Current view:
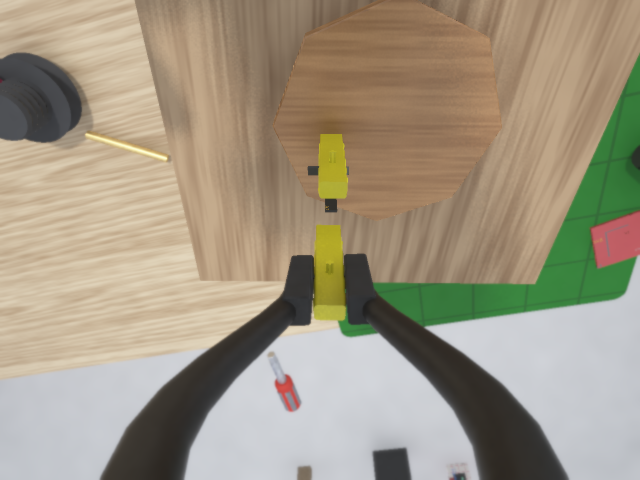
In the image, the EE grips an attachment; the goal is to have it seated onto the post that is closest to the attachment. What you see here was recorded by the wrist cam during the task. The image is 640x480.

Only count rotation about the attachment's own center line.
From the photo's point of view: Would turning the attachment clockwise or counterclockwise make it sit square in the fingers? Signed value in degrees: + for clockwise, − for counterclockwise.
-3.0
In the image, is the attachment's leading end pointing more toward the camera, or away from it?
away
